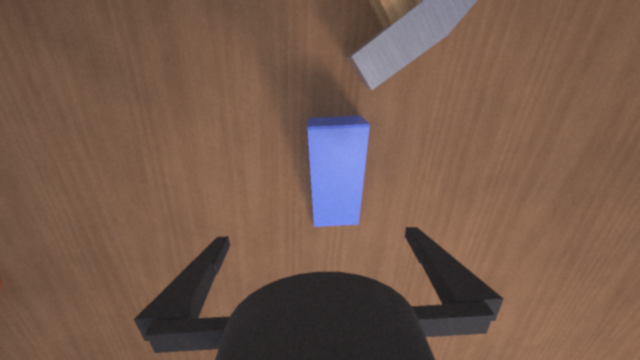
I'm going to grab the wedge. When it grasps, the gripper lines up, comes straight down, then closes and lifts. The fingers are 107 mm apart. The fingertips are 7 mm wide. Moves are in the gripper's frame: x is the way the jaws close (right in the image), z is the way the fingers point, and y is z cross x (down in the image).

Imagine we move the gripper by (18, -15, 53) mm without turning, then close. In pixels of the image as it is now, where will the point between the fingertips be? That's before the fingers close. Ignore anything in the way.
(338, 177)

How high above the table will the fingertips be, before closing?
16 mm

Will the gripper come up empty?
No.
